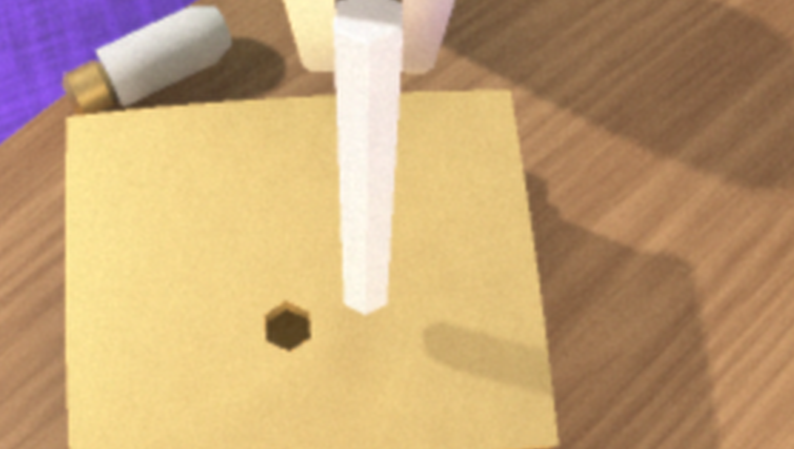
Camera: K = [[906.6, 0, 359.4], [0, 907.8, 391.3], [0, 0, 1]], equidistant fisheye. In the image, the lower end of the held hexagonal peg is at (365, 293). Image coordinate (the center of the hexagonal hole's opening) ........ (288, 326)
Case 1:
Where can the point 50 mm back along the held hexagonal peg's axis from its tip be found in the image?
(367, 161)
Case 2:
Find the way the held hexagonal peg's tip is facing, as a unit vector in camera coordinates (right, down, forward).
[0.00, 0.33, 0.94]
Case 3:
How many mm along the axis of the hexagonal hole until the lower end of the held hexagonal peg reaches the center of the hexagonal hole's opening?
Unclear from nearly end-on: roughly 11 to 33 mm. A look from the side would help.
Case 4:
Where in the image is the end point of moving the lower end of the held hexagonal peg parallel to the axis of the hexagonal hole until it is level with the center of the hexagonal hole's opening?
(360, 310)
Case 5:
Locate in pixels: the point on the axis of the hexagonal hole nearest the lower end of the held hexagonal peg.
(287, 310)
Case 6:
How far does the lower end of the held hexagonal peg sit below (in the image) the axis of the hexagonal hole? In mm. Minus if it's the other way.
-3.9
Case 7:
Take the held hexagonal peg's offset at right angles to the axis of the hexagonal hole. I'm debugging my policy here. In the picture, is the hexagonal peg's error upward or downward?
Upward
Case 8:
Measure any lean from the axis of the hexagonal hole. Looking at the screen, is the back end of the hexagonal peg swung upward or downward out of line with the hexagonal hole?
upward
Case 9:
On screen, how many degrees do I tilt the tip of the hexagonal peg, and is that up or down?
10°, up
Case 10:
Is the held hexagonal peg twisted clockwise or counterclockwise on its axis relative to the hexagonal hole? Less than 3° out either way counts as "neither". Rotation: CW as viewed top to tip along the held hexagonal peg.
Clockwise
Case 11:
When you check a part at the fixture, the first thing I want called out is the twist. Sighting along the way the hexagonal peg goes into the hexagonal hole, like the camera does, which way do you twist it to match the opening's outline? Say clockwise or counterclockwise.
counterclockwise
